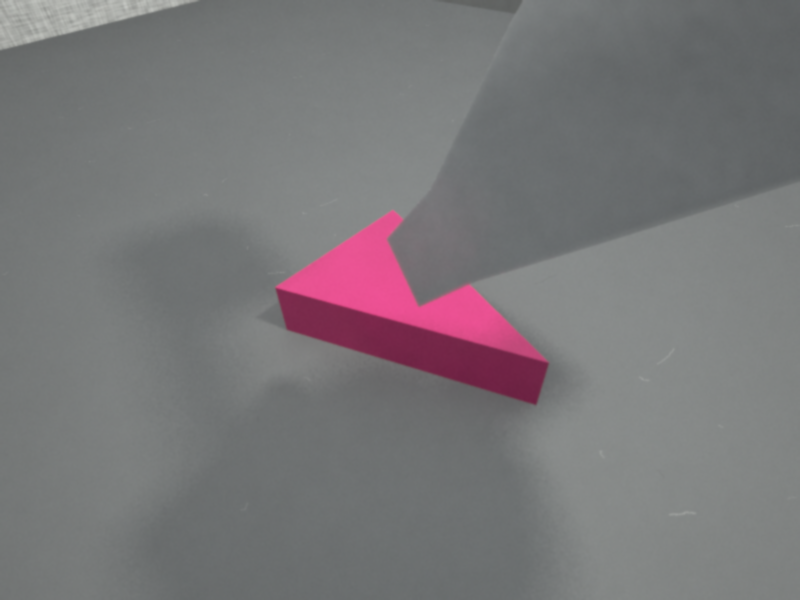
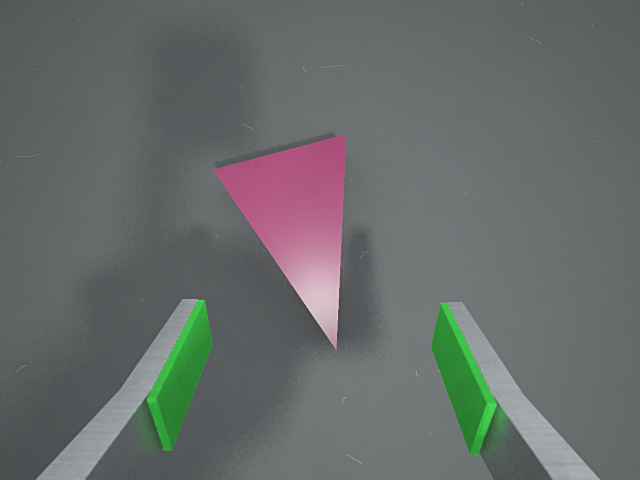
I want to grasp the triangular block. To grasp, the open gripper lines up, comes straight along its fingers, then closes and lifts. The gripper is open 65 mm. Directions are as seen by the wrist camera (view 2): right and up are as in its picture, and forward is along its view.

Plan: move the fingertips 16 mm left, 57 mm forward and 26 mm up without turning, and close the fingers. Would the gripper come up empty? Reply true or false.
true

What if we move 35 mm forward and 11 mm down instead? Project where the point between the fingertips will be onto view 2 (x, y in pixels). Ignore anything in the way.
(321, 329)

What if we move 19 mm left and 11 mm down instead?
(254, 362)

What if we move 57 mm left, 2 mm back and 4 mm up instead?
(119, 312)
